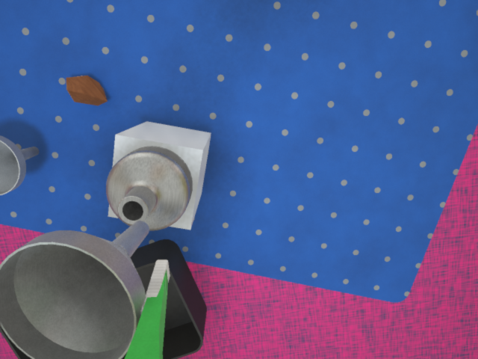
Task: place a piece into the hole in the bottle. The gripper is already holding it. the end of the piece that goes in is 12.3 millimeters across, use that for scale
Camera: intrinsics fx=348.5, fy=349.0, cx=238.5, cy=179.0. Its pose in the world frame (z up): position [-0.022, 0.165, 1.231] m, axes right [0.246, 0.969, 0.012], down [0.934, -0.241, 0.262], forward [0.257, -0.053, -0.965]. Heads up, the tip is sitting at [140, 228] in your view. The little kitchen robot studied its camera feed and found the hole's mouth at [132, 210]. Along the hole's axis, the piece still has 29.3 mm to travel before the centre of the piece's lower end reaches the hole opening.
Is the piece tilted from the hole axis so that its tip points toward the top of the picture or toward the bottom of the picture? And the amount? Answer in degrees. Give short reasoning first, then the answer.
Tip at [140, 228]
50 mm back along its center line: [96, 275]
If it were straight, that would be at [110, 275]
The difference has a component of 0.9 px toward the bottom of the picture
At about 2.08 px/mm, that's 0.9 / 2.08 = 0.4 mm
Its tail end leans asin(0.4 / 50) = 0° that way
Answer: 0 deg
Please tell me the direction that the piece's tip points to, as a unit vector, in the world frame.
[0.02, 0.12, -0.99]
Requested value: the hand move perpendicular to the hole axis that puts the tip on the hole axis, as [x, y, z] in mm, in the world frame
[-3.1, -12.4, 0.0]
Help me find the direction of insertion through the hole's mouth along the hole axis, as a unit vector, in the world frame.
[0.00, 0.00, -1.00]
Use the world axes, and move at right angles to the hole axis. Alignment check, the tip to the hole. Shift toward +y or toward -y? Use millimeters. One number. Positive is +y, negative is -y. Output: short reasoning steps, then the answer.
Move to the right ≈ -12.8 mm, along [0.25, 0.97, 0.00]
Move toward the bottom of the picture ≈ 0.0 mm, along [0.97, -0.25, 0.00]
y: -12.8 × 0.97 + 0.0 × -0.25 = -12.4 mm
Answer: -12.4
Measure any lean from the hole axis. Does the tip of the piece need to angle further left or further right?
Further left
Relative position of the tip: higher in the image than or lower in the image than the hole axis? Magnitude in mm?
0.0 mm
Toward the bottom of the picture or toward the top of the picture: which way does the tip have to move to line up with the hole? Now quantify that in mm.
0.0 mm
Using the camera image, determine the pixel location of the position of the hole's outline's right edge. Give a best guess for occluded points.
[143, 210]
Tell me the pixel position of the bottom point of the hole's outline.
[133, 220]
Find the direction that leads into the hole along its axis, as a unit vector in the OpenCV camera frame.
[-0.01, -0.26, 0.96]
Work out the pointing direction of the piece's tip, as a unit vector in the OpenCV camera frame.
[0.11, -0.27, 0.96]
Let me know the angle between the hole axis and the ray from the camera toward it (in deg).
26
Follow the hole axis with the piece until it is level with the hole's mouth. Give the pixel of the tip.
[152, 210]
